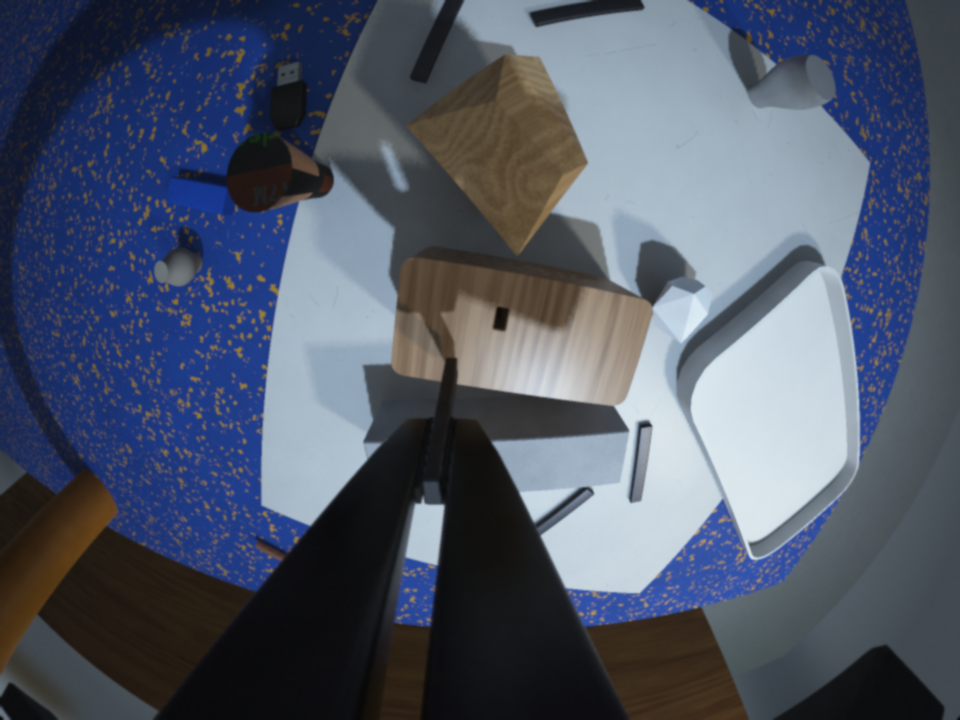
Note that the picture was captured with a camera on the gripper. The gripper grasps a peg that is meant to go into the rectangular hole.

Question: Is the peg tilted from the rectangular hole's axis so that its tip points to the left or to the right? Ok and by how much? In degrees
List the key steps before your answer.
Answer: Tip at (451, 367)
50 mm back along its center line: (437, 458)
If it were straight, that would be at (437, 448)
The difference has a component of 0.8 px to the left
At about 4.14 px/mm, that's 0.8 / 4.14 = 0.2 mm
Its back end leans asin(0.2 / 50) = 0° that way
Answer: 0 degrees

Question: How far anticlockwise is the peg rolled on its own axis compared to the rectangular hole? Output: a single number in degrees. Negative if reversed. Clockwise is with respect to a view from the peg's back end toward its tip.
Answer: 10

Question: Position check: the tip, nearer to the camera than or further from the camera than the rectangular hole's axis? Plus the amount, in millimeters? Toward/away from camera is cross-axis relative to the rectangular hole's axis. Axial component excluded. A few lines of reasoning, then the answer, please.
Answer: Tip at (451, 367), rectangular hole at (500, 318)
Gap along the axis ≈ 6.3 mm
Pushed straight in, it lands at (453, 360)
Its miss has a component of 43.4 px further from the camera
Scale that way ≈ 2.6 px/mm
Offset = 43.4 / 2.6 = 16.7 mm
Answer: further, 16.7 mm

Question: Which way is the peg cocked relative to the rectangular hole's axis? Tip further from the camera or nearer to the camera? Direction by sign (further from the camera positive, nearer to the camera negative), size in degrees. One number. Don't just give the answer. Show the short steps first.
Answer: If it were straight, the peg would be seen about 23° from end-on
It's seen about 27° from end-on
Its back end leans 27 - 23 = 4° further from the camera, so its tip points nearer to the camera
Answer: -4

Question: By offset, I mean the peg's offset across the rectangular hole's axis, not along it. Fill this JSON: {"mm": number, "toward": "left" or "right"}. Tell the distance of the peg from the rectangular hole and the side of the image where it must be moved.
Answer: {"mm": 17.0, "toward": "right"}

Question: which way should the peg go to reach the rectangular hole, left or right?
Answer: right

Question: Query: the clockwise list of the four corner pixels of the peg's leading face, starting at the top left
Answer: (447, 358), (456, 358), (456, 376), (447, 376)

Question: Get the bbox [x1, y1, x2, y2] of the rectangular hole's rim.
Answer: [492, 306, 509, 330]

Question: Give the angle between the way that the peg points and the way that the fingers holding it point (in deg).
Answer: 3 degrees

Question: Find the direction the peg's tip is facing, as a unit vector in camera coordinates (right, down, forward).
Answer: [0.01, -0.39, 0.92]

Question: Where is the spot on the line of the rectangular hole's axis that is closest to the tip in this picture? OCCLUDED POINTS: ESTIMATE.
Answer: (501, 323)
